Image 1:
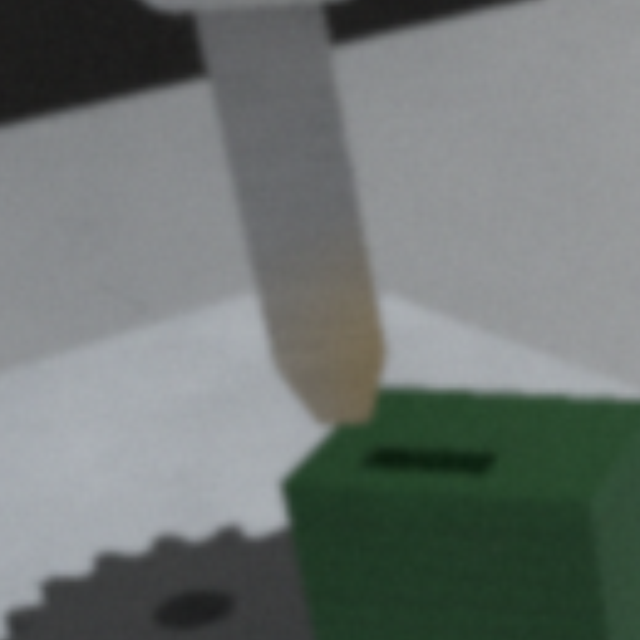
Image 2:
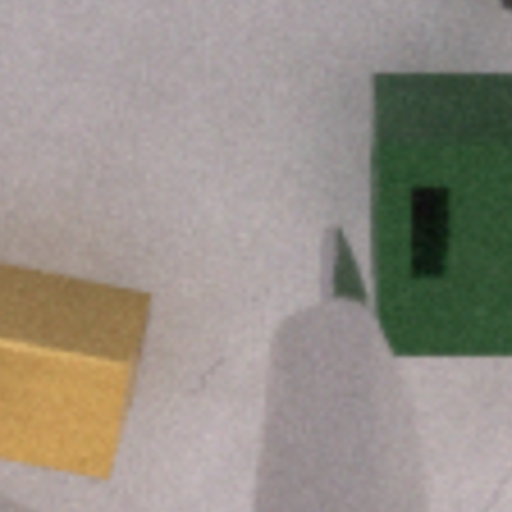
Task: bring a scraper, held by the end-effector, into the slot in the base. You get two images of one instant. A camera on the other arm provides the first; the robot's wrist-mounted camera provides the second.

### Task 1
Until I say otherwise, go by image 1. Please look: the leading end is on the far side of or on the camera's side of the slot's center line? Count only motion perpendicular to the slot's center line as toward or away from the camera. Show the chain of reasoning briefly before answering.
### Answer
Image 1: leading end at [344, 422], slot at [429, 459]
Image 2: leading end at [344, 243], slot at [429, 232]
Let g be the gap along the axis, d the offset away from image 1's camera, and s the offset to the right in image 1
s ≈ -8.7 mm
In image 1 it looks 5.4 mm out along the axis: 0.91 g + 0.41 d + 0.01 s = 5.4
In image 2 it looks -13.8 mm across the axis (right is positive): 0.96 d + 0.27 s = -13.8
Solving: g = 11.4 mm, d = -11.9 mm
Answer: Camera's side

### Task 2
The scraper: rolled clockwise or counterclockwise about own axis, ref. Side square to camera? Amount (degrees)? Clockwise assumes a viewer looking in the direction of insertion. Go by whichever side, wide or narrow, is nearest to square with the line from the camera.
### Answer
Clockwise, 4 deg

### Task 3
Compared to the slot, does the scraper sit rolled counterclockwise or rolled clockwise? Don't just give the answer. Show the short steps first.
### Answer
Across its leading end, its midline runs from [319, 425] to [369, 419]
Matched to the slot, that would run from [321, 420] to [367, 423]
So it's rolled about 24° counterclockwise
Answer: Counterclockwise

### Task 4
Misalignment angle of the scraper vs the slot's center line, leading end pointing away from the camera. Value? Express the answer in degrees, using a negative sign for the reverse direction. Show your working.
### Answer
If it were straight, the scraper would be seen about 67° from end-on
It's seen about 67° from end-on
Its tail end leans 67 - 67 = 0°
Answer: 0

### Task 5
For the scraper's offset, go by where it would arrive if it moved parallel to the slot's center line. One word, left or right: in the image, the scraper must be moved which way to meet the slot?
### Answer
right
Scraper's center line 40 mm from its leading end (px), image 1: [270, 66]
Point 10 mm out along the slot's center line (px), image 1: [415, 383]
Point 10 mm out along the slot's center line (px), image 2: [433, 254]
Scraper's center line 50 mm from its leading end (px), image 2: [345, 385]
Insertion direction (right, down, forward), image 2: [0.00, -0.42, 0.91]
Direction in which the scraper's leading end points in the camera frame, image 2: [0.00, -0.42, 0.91]
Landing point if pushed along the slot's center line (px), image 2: [343, 219]
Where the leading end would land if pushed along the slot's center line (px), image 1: [363, 510]

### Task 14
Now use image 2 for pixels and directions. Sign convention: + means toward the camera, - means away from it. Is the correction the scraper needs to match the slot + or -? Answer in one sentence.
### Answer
The correction is -.

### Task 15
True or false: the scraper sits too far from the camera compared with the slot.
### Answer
False
